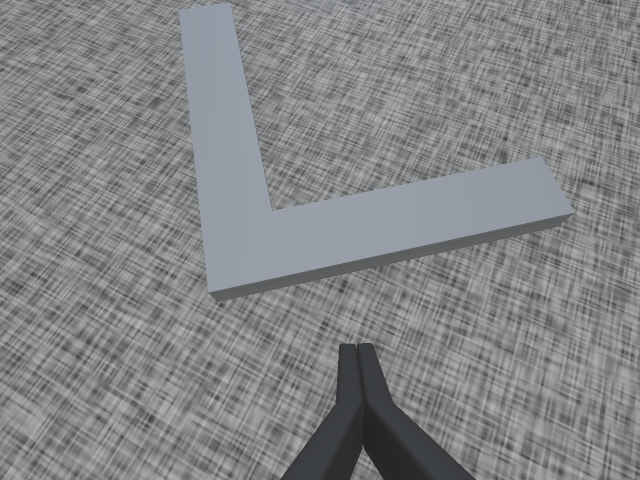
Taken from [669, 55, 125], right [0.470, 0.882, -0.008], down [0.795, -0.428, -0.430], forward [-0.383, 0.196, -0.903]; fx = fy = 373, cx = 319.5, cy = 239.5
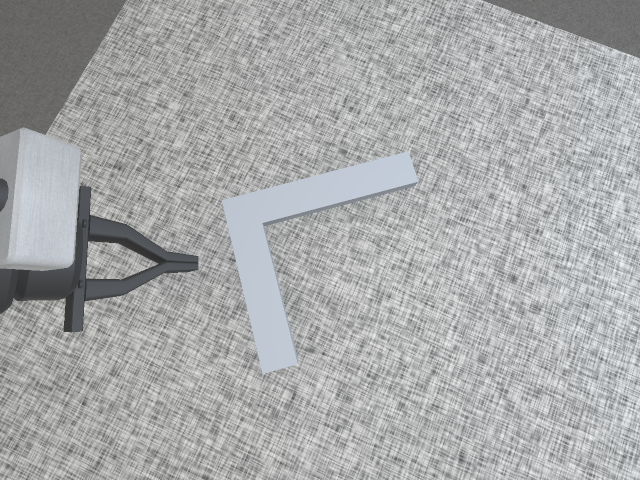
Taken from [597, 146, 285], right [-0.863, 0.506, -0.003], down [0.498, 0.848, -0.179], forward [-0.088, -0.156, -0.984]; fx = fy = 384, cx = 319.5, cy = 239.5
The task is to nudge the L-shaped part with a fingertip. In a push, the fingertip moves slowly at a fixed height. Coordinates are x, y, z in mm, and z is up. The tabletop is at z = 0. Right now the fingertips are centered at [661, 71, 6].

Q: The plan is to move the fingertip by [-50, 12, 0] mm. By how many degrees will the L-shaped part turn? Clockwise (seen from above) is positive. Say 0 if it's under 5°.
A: 0
